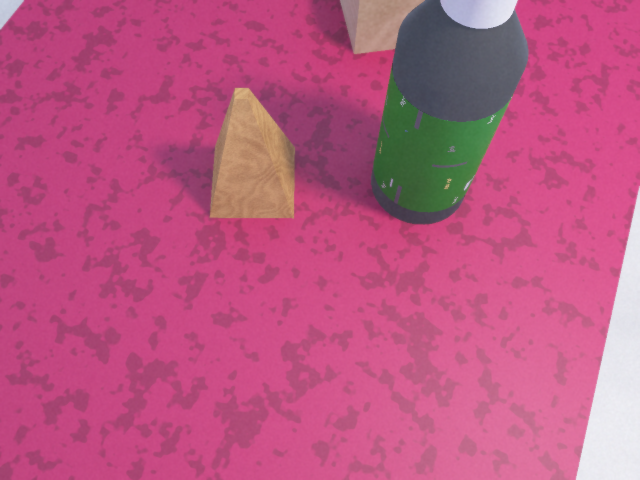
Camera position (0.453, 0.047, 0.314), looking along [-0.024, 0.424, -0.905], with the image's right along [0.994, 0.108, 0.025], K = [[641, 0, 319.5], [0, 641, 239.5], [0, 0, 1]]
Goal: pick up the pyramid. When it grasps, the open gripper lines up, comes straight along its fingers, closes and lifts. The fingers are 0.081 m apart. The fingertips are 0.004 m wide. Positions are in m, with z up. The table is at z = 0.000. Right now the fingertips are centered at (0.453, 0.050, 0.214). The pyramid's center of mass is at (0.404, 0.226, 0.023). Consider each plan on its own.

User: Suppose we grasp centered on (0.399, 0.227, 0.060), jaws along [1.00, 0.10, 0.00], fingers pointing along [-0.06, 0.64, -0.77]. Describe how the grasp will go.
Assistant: It's held firmly, and lifts cleanly.

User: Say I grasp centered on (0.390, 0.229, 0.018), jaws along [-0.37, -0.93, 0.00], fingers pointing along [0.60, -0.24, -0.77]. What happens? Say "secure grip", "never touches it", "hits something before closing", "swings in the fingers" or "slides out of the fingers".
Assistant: slides out of the fingers

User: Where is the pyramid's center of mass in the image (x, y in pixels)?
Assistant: (250, 160)

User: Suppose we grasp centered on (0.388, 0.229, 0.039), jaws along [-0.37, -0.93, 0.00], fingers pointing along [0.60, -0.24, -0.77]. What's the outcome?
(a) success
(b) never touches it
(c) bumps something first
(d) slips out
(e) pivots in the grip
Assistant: d

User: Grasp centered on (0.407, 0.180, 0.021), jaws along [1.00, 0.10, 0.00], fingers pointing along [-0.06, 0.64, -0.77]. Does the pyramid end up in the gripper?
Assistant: No

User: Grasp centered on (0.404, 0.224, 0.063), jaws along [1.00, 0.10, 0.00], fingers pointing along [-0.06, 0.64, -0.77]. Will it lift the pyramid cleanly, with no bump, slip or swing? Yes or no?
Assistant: Yes

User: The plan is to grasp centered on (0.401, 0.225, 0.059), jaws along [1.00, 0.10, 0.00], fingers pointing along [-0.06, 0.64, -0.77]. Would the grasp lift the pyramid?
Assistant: Yes

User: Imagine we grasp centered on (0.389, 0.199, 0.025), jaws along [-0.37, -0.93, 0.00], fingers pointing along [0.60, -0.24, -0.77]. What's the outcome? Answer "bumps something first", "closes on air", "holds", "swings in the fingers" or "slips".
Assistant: bumps something first
